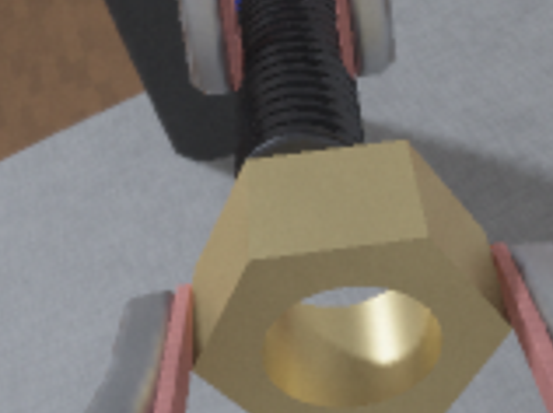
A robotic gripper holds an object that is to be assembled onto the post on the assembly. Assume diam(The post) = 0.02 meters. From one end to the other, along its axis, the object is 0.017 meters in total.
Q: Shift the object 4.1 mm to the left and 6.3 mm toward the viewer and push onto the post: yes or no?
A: No. That move goes the wrong way. Move the object 4.1 mm to the left and 6.3 mm away from the viewer. Then guide it straight on.
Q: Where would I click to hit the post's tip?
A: (303, 190)
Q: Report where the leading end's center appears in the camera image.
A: (339, 249)
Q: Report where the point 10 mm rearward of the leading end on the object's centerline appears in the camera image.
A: (346, 306)
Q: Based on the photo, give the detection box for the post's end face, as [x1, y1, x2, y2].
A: [240, 140, 365, 236]
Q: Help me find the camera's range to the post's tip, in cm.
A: 14.3 cm
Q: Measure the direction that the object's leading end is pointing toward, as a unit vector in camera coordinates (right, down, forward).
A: [-0.10, -0.67, 0.74]
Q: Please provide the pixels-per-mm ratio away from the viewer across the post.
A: 5.3
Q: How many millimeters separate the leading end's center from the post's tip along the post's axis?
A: 19.3 mm
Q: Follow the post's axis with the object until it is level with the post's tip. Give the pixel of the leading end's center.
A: (329, 153)
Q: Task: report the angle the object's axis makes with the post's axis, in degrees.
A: 1
